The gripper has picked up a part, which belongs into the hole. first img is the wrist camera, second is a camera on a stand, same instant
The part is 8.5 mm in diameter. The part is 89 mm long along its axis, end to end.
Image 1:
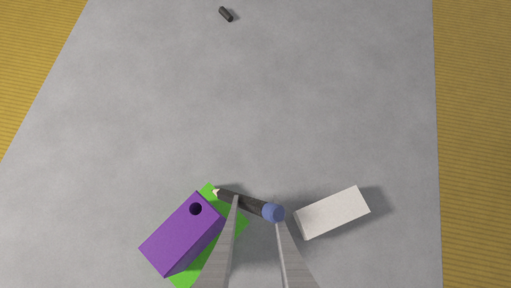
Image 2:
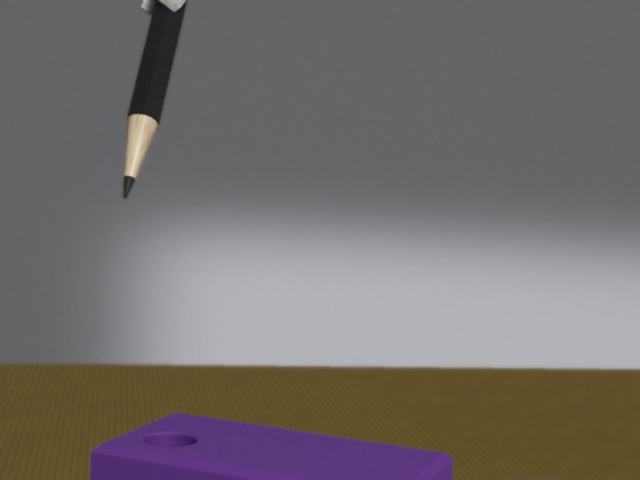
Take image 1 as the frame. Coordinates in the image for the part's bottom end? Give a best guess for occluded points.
[211, 190]
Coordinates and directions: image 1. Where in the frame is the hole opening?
[195, 208]
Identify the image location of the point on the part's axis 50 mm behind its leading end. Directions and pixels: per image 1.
[241, 200]
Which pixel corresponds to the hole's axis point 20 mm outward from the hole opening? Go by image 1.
[190, 205]
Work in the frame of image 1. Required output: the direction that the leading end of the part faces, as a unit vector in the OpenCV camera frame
[-0.47, 0.03, 0.88]
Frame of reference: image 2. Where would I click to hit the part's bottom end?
[124, 197]
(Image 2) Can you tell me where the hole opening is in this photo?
[170, 438]
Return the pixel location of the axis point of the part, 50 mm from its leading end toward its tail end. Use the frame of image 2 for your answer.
[166, 22]
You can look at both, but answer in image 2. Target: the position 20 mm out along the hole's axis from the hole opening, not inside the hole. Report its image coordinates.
[173, 347]
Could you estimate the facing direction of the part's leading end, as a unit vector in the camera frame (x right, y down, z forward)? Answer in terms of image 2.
[-0.13, 0.88, -0.46]
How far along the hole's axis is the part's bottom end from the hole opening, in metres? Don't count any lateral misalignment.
0.0504 m
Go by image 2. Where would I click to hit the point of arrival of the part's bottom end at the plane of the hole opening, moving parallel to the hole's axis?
[118, 415]
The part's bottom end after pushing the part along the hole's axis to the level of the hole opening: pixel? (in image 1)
[220, 200]
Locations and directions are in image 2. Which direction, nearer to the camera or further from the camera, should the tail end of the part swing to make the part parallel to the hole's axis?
Nearer
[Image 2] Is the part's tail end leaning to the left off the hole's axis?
No
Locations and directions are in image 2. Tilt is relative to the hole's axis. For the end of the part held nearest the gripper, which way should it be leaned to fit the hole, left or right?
left
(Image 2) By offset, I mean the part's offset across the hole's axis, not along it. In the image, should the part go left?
No
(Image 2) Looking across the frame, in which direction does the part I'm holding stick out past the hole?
To the left.
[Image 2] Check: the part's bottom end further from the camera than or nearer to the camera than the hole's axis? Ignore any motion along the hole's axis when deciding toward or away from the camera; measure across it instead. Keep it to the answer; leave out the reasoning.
Further
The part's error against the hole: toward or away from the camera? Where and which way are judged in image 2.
Away
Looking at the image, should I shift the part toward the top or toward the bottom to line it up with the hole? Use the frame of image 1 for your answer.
Shift it toward the bottom of the image.
